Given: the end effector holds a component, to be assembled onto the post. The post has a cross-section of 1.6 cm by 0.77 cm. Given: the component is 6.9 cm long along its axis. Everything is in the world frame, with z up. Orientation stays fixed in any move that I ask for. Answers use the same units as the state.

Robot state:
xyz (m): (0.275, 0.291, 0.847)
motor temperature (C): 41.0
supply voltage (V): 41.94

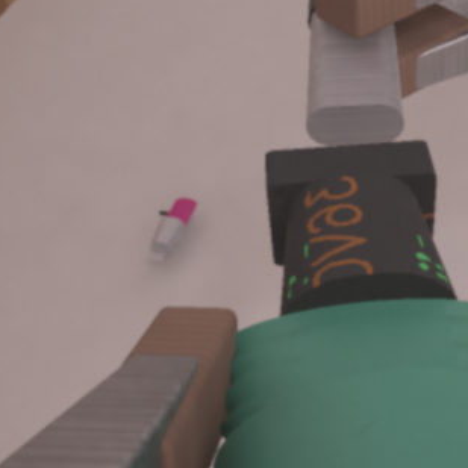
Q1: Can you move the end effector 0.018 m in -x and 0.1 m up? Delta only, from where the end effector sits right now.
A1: (-0.018, 0.000, 0.100)
